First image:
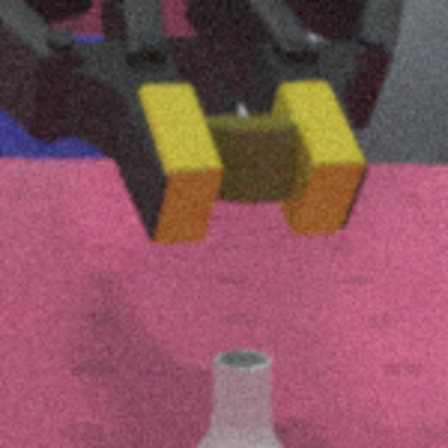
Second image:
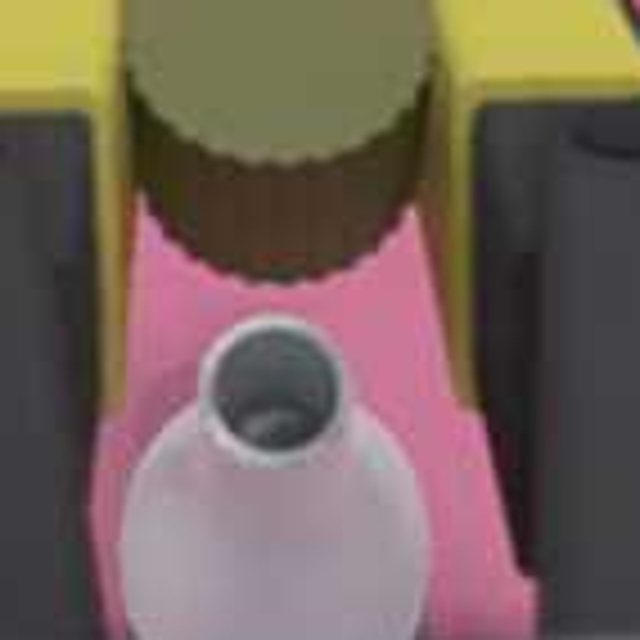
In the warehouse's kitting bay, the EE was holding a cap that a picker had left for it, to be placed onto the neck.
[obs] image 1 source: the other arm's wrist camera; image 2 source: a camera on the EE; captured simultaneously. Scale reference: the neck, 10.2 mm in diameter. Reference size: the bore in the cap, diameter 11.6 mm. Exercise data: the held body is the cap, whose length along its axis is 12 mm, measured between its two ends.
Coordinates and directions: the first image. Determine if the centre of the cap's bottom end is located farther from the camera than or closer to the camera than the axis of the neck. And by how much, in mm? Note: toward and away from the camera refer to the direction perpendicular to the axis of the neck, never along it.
0.0 mm
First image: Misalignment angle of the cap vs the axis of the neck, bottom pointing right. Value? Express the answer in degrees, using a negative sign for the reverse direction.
0
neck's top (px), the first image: (242, 359)
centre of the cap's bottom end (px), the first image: (247, 193)
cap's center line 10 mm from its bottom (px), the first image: (249, 134)
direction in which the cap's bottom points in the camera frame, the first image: [-0.03, 0.95, 0.30]
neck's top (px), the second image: (275, 388)
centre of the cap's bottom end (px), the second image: (276, 149)
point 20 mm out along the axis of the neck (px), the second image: (276, 237)
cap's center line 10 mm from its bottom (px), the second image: (277, 45)
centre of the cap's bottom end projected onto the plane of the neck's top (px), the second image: (275, 389)
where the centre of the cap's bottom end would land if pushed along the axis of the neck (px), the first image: (242, 359)
